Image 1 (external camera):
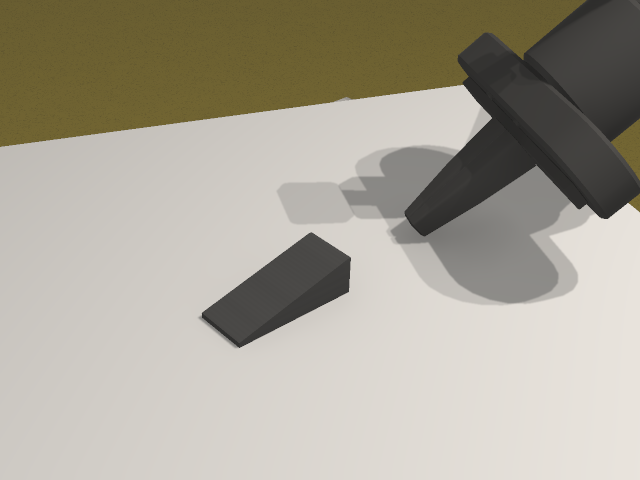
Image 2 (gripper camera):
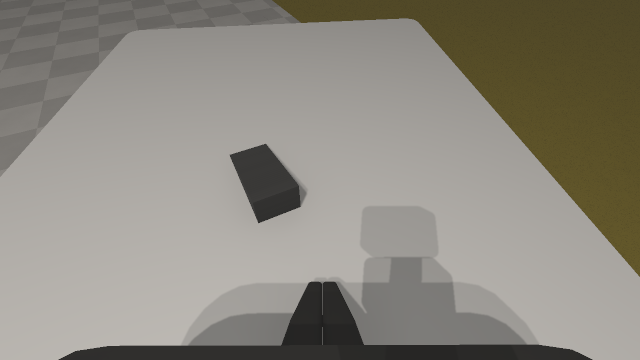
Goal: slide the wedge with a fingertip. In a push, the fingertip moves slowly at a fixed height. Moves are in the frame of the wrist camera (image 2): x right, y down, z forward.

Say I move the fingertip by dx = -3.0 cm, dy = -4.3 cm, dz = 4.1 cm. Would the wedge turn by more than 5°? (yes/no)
no
